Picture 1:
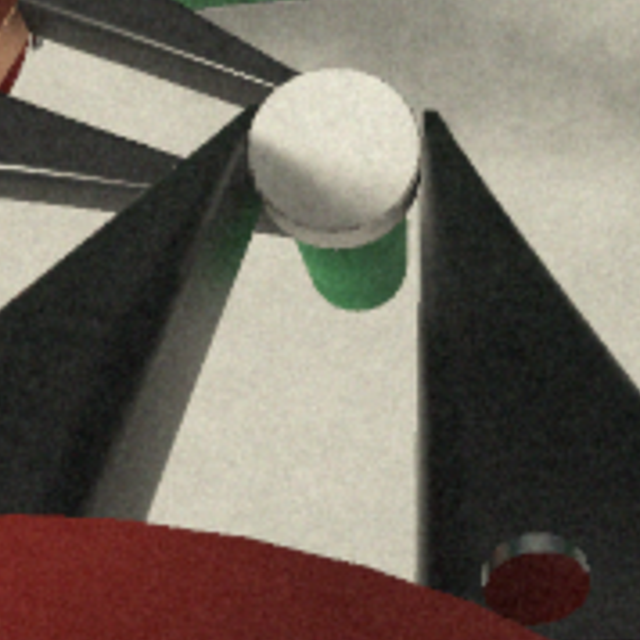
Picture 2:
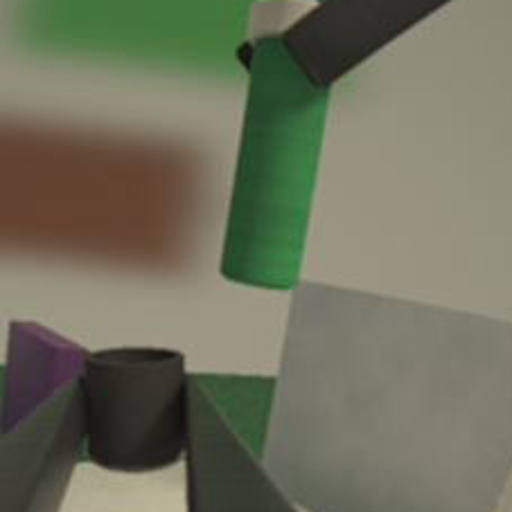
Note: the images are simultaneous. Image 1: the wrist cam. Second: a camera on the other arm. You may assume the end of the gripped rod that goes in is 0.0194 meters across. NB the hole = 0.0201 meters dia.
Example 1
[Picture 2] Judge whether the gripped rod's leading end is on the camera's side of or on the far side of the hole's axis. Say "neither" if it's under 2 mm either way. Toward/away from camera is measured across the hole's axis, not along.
far side

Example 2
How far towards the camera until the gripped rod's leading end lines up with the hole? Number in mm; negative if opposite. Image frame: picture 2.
8.2

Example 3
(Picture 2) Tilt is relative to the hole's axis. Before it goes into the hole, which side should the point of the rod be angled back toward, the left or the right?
It should be angled back toward the right.

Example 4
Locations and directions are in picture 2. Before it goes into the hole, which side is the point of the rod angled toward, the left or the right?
It's angled toward the left.

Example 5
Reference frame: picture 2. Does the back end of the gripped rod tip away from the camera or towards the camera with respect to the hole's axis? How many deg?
5 deg towards

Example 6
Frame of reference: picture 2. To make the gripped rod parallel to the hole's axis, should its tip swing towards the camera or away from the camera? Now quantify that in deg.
5 deg towards

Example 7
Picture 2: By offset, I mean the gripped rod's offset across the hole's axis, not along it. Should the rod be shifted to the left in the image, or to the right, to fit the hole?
It should be shifted to the left.

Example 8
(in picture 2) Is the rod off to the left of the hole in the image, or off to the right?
It's off to the right.
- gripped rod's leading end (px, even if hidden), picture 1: (358, 264)
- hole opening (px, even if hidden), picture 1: (368, 162)
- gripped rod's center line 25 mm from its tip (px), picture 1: (351, 231)
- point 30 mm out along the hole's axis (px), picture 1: (383, 98)
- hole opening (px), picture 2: (134, 355)
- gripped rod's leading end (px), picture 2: (257, 282)
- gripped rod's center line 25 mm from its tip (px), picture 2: (274, 181)
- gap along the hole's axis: 16.7 mm
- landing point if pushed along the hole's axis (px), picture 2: (256, 350)
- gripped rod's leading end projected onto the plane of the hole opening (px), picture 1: (351, 290)

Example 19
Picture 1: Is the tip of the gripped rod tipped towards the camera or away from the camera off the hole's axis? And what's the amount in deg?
7 deg away
